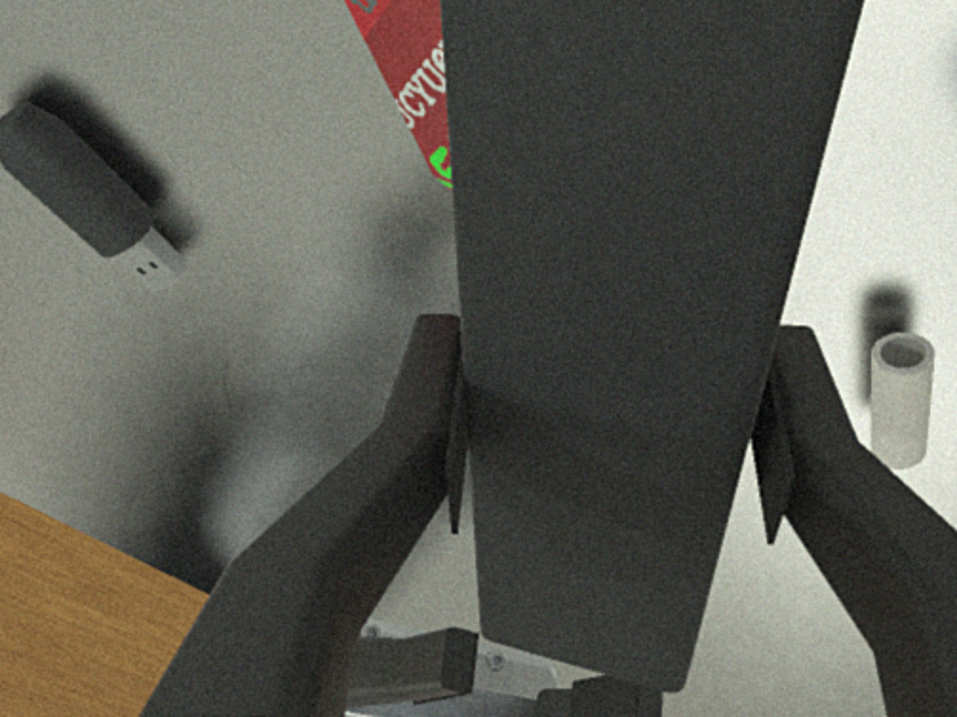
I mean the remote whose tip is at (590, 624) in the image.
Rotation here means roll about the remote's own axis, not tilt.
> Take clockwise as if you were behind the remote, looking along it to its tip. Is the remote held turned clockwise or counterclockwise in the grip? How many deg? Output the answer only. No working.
Clockwise, 16°
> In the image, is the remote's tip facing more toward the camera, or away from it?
Away
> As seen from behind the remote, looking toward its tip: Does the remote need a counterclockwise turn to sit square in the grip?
Yes
